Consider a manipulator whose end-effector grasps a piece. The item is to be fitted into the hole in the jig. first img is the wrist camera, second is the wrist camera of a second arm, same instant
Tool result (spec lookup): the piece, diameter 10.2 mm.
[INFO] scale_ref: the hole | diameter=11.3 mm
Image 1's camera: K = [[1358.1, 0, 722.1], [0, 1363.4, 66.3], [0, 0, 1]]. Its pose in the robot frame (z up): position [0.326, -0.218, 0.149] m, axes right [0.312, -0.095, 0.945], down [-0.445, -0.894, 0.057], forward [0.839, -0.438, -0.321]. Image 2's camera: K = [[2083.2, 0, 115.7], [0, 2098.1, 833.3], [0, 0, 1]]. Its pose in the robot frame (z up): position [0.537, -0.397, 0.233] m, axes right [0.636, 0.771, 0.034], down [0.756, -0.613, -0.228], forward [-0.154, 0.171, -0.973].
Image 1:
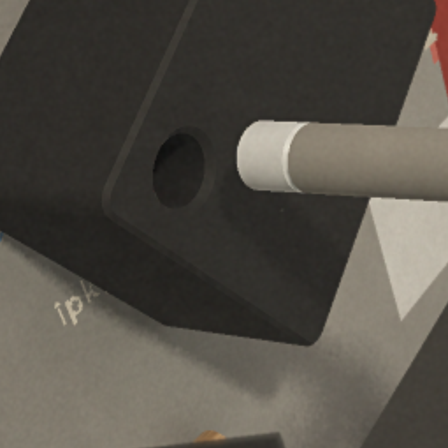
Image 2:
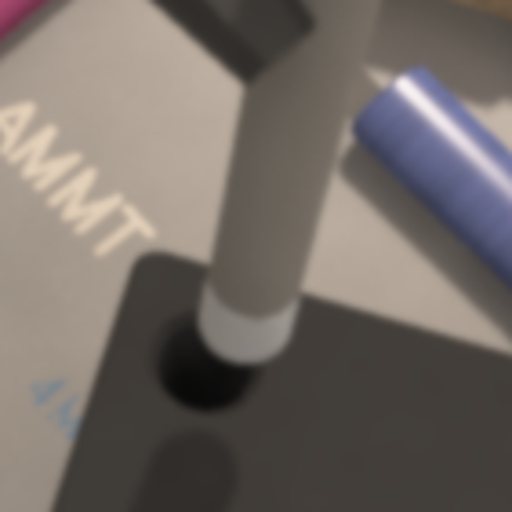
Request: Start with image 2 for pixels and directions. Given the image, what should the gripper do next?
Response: Swing the piece's back end 4° towards the camera, pivoting on its leading end. Move the piece 3.6 mm left. Then slide it straight in.
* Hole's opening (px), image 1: (185, 171)
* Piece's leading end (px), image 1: (255, 155)
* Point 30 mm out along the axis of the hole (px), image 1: (357, 188)
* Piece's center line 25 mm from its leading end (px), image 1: (397, 162)
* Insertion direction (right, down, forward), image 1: [-0.95, -0.06, 0.32]
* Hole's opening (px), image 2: (205, 363)
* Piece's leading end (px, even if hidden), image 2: (244, 325)
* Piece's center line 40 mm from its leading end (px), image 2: (295, 103)
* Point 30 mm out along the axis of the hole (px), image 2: (227, 232)
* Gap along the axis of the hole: 11.1 mm
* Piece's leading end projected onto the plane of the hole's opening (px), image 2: (235, 370)
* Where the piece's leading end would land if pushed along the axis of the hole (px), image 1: (193, 149)
